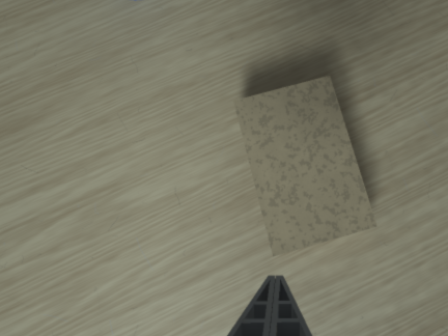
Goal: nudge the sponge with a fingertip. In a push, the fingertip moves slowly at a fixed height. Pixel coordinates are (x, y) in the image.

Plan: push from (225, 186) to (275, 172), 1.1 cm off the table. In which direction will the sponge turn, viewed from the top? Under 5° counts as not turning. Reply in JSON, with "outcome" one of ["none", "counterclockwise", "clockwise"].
{"outcome": "none"}
